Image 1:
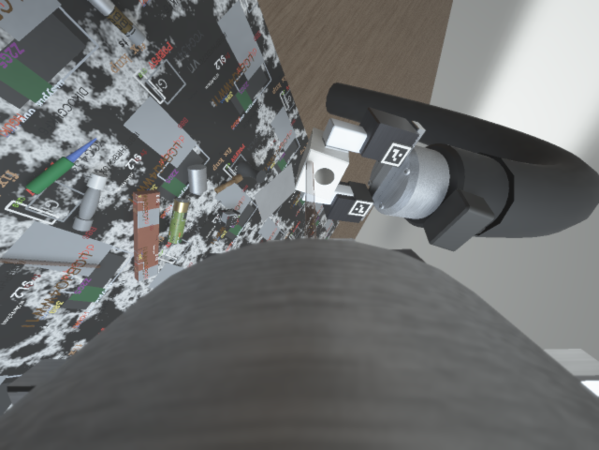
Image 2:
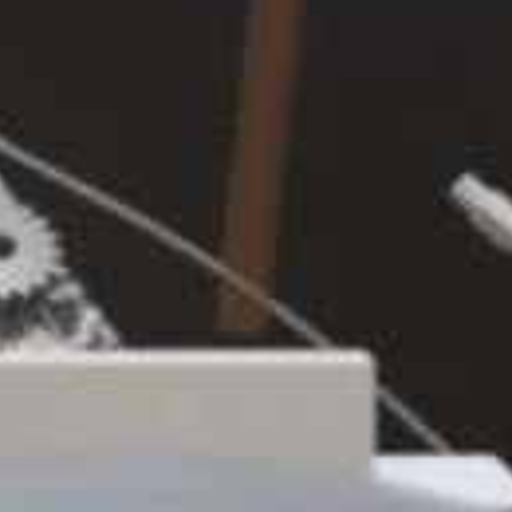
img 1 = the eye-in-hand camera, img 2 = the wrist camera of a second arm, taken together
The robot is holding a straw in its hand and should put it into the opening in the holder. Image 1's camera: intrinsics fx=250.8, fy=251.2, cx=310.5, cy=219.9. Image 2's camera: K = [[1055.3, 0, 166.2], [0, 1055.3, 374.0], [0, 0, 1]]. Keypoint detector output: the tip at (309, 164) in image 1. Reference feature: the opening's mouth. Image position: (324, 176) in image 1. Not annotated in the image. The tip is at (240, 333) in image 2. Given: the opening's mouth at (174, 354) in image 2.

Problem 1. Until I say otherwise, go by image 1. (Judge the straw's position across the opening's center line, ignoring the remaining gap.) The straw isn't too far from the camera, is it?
No, it isn't.
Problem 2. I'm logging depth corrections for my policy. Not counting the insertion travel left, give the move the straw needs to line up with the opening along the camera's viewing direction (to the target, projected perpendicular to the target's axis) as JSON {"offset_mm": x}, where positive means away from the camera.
{"offset_mm": 10}
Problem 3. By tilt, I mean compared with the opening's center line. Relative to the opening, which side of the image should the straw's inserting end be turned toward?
Right
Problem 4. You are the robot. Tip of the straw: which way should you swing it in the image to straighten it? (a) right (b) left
a
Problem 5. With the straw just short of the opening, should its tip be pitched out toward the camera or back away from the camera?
Out toward the camera
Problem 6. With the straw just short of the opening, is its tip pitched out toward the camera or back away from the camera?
Back away from the camera
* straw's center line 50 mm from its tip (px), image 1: (310, 211)
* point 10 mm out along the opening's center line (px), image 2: (174, 236)
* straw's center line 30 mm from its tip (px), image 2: (276, 19)
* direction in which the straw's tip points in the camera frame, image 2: [-0.11, 0.99, 0.05]
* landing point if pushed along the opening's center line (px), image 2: (240, 356)
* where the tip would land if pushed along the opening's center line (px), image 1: (309, 162)
